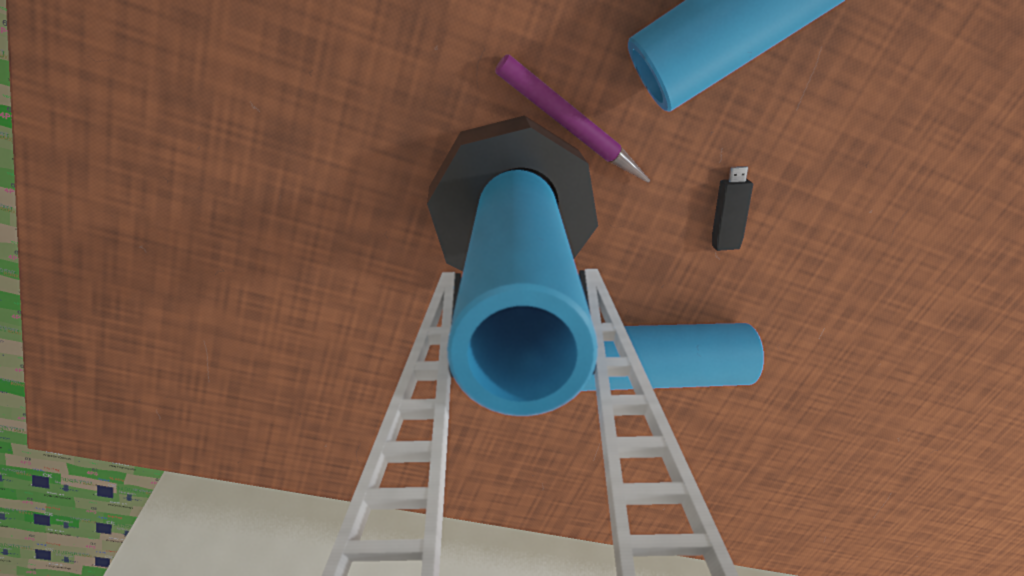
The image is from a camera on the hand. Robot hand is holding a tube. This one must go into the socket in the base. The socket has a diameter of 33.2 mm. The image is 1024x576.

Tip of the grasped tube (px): (517, 209)
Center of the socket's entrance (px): (520, 205)
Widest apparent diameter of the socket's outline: 78 px
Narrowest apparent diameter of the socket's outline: 72 px
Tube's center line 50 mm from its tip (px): (518, 246)
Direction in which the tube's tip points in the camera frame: [0.00, -0.39, 0.92]
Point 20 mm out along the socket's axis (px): (525, 223)
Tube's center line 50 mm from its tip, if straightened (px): (531, 262)
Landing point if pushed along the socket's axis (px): (516, 205)
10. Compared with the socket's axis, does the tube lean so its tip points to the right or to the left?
Right
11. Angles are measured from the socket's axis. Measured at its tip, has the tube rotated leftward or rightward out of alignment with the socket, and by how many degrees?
Rightward, 3°
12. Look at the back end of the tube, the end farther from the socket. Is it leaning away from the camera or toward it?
Toward it
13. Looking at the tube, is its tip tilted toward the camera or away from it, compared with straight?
away
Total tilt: 8 deg
